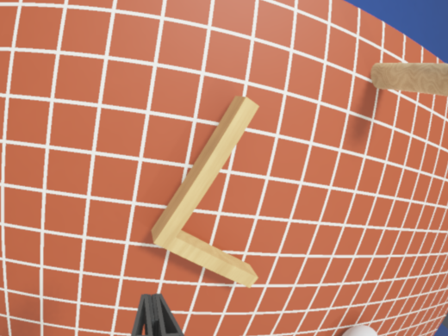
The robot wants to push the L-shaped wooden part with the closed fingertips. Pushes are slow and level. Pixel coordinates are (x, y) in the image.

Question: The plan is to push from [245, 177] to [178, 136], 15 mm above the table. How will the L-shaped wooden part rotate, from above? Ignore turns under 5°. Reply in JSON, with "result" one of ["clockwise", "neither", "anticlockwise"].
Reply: {"result": "anticlockwise"}
